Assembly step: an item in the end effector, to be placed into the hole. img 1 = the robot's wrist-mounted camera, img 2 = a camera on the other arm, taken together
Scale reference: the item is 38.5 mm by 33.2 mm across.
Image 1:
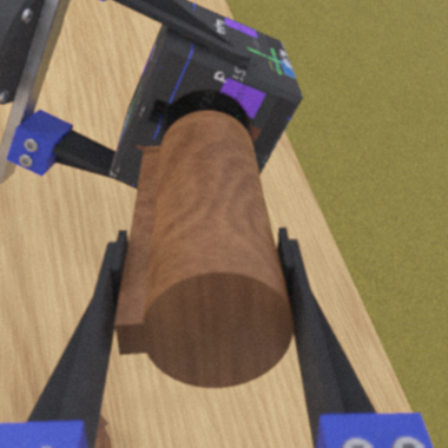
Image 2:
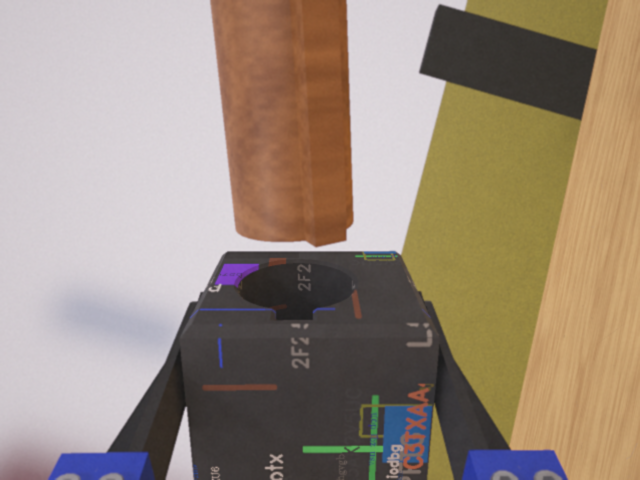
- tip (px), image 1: (207, 154)
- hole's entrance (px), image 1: (206, 132)
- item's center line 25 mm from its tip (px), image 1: (209, 188)
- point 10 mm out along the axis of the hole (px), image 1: (206, 144)
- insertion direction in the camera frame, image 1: [-0.03, -0.48, 0.87]
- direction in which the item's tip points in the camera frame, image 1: [-0.05, -0.44, 0.90]
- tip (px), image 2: (294, 222)
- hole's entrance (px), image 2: (296, 281)
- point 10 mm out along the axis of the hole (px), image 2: (296, 249)
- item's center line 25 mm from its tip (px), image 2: (288, 132)
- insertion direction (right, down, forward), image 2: [0.00, 0.95, 0.31]
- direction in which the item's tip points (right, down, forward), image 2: [0.05, 0.95, 0.31]
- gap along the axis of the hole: 18 mm
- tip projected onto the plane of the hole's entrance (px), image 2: (295, 281)
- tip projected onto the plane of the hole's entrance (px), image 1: (206, 131)
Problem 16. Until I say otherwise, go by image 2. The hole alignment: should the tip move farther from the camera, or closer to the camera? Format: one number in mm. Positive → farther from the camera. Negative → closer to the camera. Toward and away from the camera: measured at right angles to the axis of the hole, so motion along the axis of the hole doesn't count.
0
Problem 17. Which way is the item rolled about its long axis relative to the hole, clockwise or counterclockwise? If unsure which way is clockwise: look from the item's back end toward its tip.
counterclockwise
